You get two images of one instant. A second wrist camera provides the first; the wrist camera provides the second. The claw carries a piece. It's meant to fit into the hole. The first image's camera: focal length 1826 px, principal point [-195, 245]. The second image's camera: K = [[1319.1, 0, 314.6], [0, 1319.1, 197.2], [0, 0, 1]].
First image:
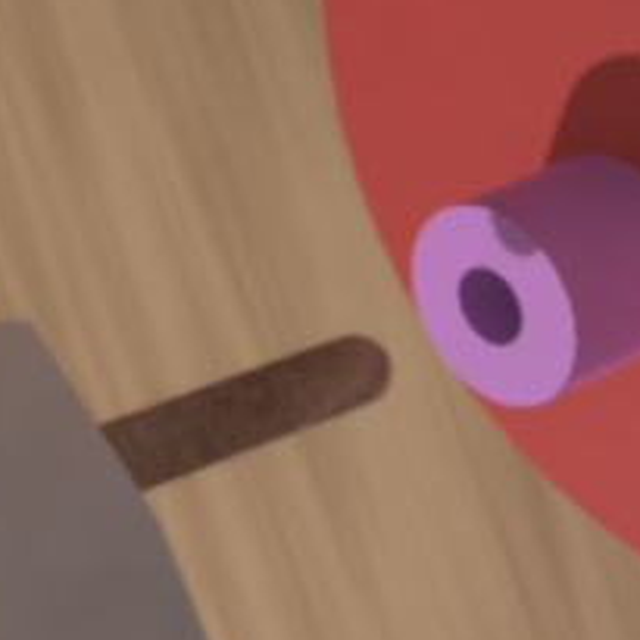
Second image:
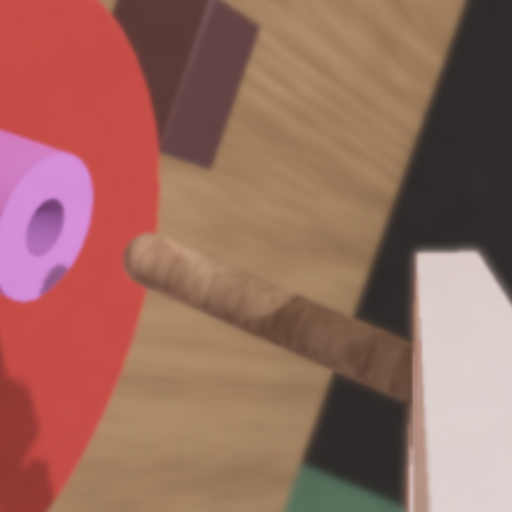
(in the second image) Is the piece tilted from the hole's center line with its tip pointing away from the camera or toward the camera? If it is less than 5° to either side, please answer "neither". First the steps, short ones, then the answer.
If it were straight, the piece would be seen about 61° from end-on
It's seen about 64° from end-on
Its tail end leans 64 - 61 = 3° away from the camera, so its tip points toward the camera
Answer: neither
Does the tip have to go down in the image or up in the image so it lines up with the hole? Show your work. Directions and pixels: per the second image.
Tip at [127, 250], hole at [45, 227]
Gap along the axis ≈ 9.3 mm
Pushed straight in, it lands at [45, 219]
Its miss has a component of 7.6 px up in the image
Scale that way ≈ 10.8 px/mm
Offset = 7.6 / 10.8 = 0.7 mm
Answer: down
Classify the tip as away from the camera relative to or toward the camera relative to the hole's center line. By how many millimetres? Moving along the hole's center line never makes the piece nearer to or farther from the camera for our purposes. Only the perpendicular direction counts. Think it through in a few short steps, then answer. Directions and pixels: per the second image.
The second image: tip at [127, 250], hole at [45, 227]
The first image: tip at [380, 360], hole at [489, 306]
Let g be the gap along the axis, d the offset away from the second image's camera, and s the offset downward in the second image
s ≈ -0.7 mm
In the second image it looks 7.5 mm out along the axis: 0.84 g + 0.54 d = 7.5
In the first image it looks 0.4 mm across the axis (down is positive): -0.97 d + 0.22 s = 0.4
Solving: g = 9.3 mm, d = -0.6 mm
Answer: toward, 0.6 mm
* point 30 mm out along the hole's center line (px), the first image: [130, 464]
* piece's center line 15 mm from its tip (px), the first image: [202, 427]
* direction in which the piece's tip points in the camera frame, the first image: [0.88, -0.26, 0.41]
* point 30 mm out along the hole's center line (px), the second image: [329, 335]
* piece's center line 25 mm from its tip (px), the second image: [375, 358]
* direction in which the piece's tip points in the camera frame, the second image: [-0.88, -0.35, 0.33]
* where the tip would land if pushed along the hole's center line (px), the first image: [485, 314]
